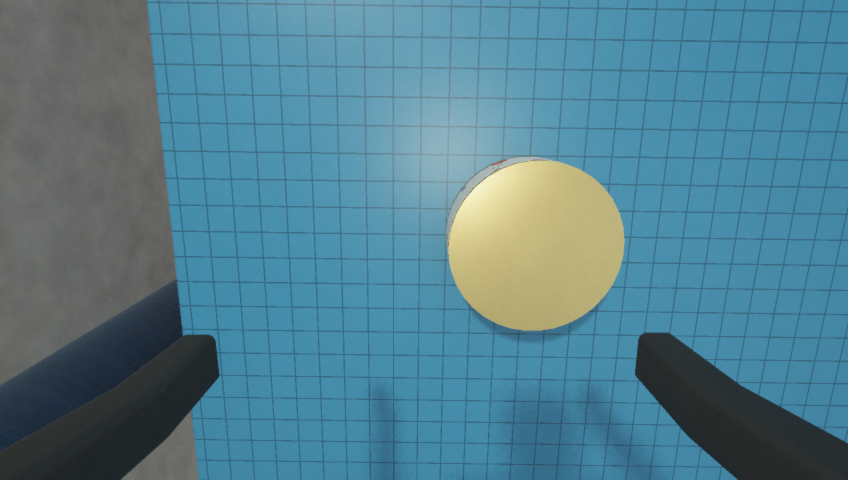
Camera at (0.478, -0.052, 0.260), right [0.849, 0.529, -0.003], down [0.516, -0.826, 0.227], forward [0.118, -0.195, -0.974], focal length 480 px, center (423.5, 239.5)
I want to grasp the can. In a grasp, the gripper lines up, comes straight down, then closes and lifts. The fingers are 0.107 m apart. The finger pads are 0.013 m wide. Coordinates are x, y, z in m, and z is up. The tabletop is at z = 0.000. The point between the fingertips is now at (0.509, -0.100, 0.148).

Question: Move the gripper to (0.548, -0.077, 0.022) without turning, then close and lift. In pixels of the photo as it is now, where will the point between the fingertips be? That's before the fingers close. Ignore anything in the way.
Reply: (515, 244)

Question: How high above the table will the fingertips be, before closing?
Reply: 0.022 m

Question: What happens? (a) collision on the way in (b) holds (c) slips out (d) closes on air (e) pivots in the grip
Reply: b
